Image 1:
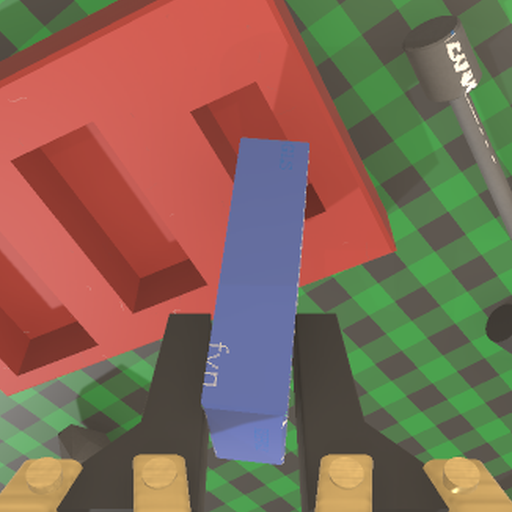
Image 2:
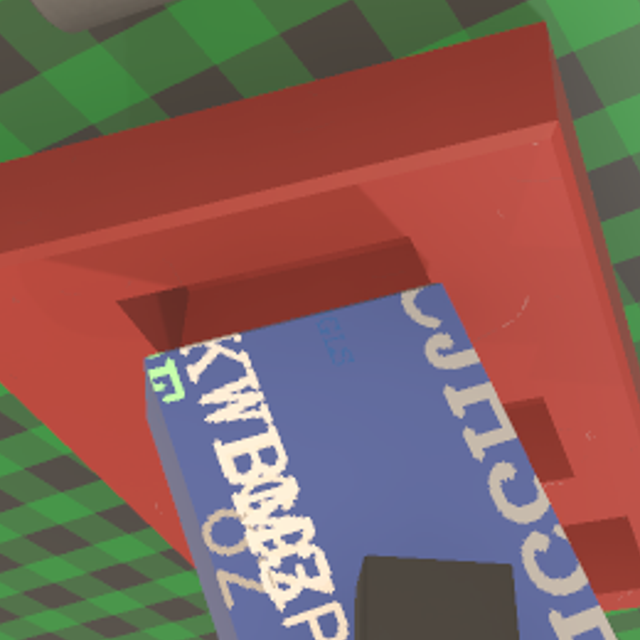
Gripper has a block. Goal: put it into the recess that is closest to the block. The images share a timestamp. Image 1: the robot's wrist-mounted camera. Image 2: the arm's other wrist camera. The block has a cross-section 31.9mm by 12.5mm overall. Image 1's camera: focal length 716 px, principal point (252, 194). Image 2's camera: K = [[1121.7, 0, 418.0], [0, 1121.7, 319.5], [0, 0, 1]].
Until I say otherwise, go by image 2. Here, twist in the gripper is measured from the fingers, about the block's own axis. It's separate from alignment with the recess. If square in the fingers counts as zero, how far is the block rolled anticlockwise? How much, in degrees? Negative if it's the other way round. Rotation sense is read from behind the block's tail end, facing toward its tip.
+1
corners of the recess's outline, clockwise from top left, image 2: (115, 301), (409, 235), (448, 319), (176, 374)
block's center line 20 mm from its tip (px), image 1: (264, 276)
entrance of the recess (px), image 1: (261, 163)
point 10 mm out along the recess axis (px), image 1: (261, 190)
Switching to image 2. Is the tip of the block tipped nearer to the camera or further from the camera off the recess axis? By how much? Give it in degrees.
nearer, 7 deg
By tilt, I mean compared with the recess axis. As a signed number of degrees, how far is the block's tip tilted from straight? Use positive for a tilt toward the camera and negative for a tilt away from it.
+7°
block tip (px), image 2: (293, 346)
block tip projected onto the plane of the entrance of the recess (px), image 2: (296, 296)
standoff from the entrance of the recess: 7 mm
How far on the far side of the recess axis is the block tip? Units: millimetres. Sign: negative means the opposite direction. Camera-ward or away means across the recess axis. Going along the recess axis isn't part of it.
-3
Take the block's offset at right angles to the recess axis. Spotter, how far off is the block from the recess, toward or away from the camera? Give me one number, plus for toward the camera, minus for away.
+3 mm
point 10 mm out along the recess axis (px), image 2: (277, 383)
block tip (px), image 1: (275, 186)
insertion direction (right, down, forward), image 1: [0.00, -0.55, 0.83]
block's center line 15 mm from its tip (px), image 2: (343, 469)
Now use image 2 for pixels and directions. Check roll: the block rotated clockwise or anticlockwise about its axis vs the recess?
clockwise
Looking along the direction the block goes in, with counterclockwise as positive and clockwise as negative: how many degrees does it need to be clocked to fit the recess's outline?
27°
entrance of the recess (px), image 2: (284, 310)
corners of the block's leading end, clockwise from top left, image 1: (244, 137), (306, 142), (301, 228), (248, 223)
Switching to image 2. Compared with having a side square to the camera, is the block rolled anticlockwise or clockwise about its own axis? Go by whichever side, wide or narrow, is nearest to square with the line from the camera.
clockwise
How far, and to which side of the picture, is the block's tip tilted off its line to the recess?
23° to the left
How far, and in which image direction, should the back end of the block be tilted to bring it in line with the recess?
23° to the left
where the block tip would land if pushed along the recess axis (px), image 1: (274, 168)
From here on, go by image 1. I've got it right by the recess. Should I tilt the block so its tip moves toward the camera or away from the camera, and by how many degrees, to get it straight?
Tip away from the camera, 23°
